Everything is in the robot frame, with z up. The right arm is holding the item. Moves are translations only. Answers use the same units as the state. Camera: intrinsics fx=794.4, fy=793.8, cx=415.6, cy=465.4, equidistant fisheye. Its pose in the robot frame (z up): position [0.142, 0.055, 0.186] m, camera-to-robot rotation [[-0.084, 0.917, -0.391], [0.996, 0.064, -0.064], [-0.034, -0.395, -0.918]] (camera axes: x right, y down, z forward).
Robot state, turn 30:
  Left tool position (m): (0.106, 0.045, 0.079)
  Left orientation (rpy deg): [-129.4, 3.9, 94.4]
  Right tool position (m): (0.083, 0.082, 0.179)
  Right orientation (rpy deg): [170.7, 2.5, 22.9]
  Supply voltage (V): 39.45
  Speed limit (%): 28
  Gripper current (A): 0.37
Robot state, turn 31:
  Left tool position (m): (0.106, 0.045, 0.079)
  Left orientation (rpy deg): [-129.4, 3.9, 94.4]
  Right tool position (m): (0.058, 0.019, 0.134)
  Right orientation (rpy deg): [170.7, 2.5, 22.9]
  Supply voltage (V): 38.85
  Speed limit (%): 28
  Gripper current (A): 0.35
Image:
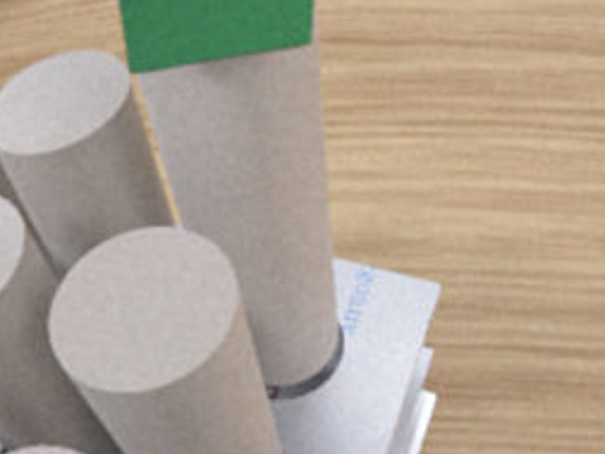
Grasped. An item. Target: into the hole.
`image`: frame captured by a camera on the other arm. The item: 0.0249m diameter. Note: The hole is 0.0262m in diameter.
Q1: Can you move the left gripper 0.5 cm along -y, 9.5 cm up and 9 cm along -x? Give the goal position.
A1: (0.016, 0.040, 0.174)
